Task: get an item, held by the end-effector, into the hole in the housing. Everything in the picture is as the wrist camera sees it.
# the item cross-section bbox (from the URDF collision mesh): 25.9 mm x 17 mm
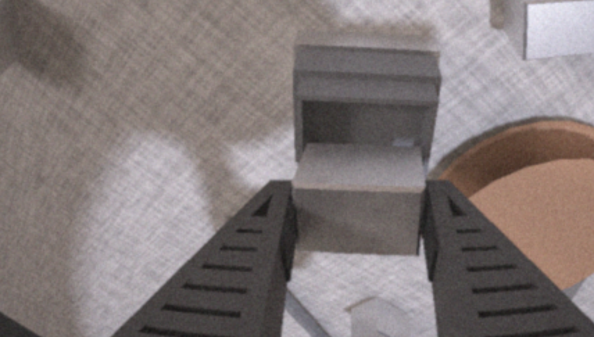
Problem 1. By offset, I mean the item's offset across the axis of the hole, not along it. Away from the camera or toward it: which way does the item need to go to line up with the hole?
toward
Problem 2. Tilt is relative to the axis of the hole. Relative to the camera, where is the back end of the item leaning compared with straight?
Toward the camera
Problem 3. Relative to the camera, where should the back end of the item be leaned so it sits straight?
Away from the camera
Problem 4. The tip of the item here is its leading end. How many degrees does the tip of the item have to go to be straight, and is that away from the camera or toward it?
10°, toward the camera
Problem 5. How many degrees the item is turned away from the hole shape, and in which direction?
3° counterclockwise
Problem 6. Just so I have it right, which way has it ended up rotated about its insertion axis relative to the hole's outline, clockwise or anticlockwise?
Anticlockwise
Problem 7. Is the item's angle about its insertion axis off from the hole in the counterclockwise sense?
Yes.
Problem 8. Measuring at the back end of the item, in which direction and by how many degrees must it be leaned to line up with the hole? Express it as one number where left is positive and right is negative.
-4°
